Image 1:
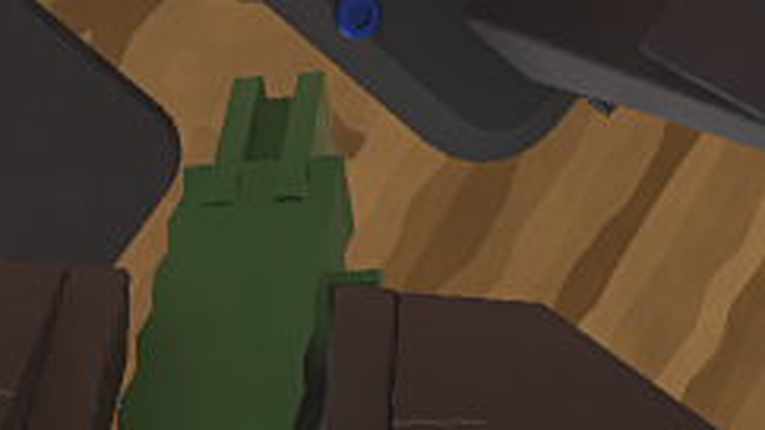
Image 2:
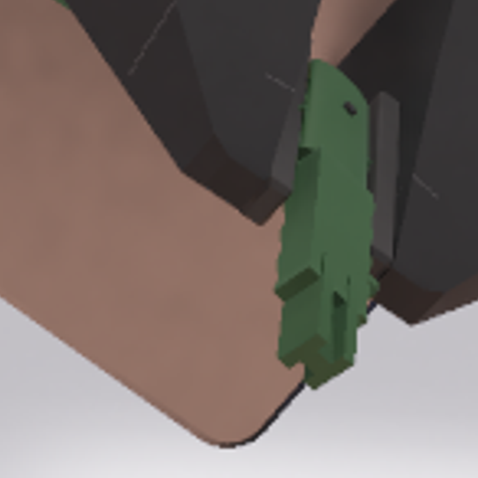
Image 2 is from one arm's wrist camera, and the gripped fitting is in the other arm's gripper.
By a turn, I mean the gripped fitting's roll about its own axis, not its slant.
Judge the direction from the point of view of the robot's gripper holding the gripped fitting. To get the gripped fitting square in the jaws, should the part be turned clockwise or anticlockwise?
clockwise
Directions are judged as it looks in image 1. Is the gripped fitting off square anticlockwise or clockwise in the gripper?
anticlockwise
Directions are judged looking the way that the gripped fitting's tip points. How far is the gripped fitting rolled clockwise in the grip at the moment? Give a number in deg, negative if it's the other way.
-11
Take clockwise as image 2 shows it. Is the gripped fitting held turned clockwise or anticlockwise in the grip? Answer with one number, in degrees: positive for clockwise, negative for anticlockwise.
+11
